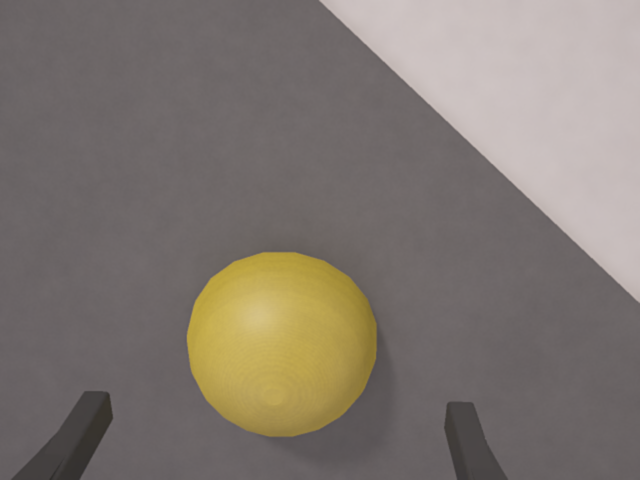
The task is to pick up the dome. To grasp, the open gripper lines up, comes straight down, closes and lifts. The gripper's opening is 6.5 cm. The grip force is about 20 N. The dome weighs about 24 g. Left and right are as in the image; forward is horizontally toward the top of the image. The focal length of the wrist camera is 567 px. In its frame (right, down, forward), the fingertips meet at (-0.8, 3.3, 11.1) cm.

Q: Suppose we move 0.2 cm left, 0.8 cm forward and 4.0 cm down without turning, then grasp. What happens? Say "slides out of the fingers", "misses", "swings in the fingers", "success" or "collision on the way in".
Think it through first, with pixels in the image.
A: Open fingertips: (157, 278) and (412, 284)
Their height above the table: 1.1 cm
Way in: clear.
The fingers overlap it by 0.6 cm from their tips.
They meet a corner or a slope.
That's too steep for friction to hold.
Answer: slides out of the fingers

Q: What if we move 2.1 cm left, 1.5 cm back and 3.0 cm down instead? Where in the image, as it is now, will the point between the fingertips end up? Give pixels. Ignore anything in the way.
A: (209, 377)

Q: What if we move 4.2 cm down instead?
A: (293, 305)
